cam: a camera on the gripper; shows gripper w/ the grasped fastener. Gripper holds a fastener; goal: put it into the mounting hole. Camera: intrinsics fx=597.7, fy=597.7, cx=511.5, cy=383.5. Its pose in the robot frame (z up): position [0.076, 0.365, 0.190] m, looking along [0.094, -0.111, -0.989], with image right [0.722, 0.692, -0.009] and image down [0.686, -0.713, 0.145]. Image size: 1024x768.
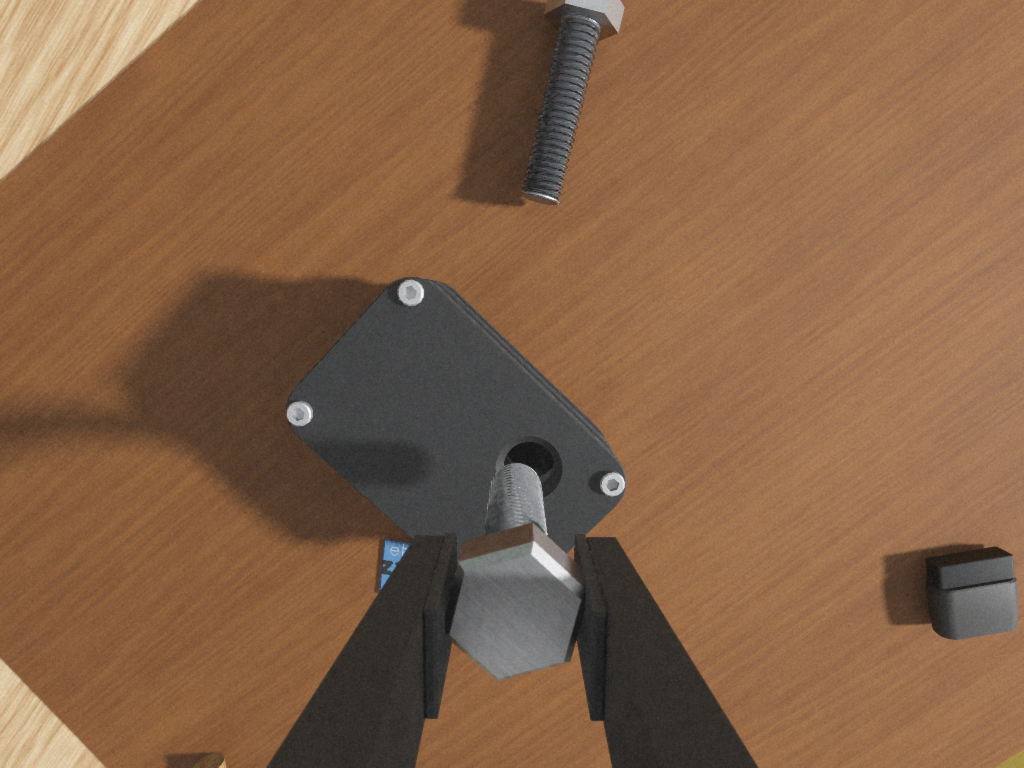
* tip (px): [515, 486]
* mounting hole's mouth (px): [529, 468]
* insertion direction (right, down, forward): [0.01, -0.14, 0.99]
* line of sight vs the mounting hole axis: 16.4°
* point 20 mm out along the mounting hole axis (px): [530, 494]
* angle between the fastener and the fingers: 0.0°
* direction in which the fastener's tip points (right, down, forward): [0.01, -0.14, 0.99]
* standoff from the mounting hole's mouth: 16.3 mm
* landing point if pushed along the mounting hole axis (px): [516, 466]
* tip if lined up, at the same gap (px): [530, 488]
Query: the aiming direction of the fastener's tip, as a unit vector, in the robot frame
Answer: [0.00, 0.00, -1.00]
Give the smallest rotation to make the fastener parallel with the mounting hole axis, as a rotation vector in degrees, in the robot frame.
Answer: [0, 0, 0]
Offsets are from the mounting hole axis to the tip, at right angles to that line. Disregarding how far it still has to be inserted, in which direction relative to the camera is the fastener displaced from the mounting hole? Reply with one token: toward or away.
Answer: toward
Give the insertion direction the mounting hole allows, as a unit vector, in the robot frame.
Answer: [0.00, 0.00, -1.00]
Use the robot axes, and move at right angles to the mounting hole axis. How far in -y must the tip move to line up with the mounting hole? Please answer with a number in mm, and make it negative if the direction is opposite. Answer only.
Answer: -1.9
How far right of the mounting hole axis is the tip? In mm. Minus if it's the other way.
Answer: -3.3
